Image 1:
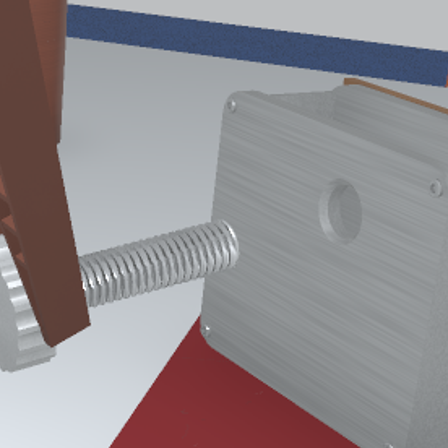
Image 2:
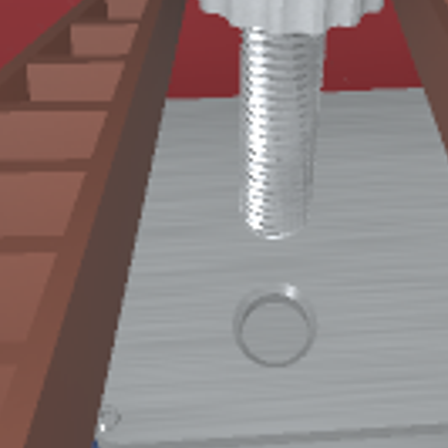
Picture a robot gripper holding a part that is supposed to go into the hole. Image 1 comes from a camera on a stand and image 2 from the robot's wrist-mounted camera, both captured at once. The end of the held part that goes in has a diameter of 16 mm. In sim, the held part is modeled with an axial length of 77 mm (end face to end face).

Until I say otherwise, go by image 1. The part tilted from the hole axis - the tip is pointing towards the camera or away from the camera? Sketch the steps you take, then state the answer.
Tip at (226, 244)
50 mm back along its center line: (78, 283)
If it were straight, that would be at (82, 261)
The difference has a component of 8.2 px away from the camera
At about 1.65 px/mm, that's 8.2 / 1.65 = 5.0 mm
Its tail end leans asin(5.0 / 50) = 6° that way, so its tip points towards the camera
So: Towards
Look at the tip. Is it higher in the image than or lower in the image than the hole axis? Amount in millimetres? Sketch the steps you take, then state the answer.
Tip at (226, 244), hole at (340, 212)
Gap along the axis ≈ 42.3 mm
Pushed straight in, it lands at (336, 230)
Its miss has a component of 18.1 px down in the image
Scale that way ≈ 3.17 px/mm
Offset = 18.1 / 3.17 = 5.7 mm
So: 5.7 mm lower
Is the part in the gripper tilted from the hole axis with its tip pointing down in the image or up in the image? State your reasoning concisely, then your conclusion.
Tip at (226, 244)
50 mm back along its center line: (78, 283)
If it were straight, that would be at (82, 261)
The difference has a component of 22.1 px down in the image
At about 3.49 px/mm, that's 22.1 / 3.49 = 6.3 mm
Its tail end leans asin(6.3 / 50) = 7° that way, so its tip points up in the image
So: Up
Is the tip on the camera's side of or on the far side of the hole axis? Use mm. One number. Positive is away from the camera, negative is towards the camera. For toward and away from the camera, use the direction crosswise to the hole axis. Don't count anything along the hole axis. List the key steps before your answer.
Image 1: tip at (226, 244), hole at (340, 212)
Image 2: tip at (274, 211), hole at (275, 323)
Let g be the gap along the axis, d the offset away from image 1's camera, and s the offset downward in image 1
s ≈ 5.7 mm
In image 1 it looks 34.3 mm out along the axis: 0.77 g + 0.63 d - 0.01 s = 34.3
In image 2 it looks -0.2 mm across the axis (right is positive): 0.9 d - 0.43 s = -0.2
Solving: g = 42.6 mm, d = 2.5 mm
So: +2.5
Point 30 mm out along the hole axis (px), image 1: (262, 220)
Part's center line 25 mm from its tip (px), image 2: (278, 129)
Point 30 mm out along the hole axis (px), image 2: (275, 265)
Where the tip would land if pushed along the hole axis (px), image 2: (274, 299)
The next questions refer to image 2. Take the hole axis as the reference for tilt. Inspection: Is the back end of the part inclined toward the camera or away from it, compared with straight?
The back end is inclined 9° away from the camera.
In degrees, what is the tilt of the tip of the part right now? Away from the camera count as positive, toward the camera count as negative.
-9°
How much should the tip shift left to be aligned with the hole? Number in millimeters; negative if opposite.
-0.2
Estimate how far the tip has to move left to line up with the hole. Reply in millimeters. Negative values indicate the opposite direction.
-0.2
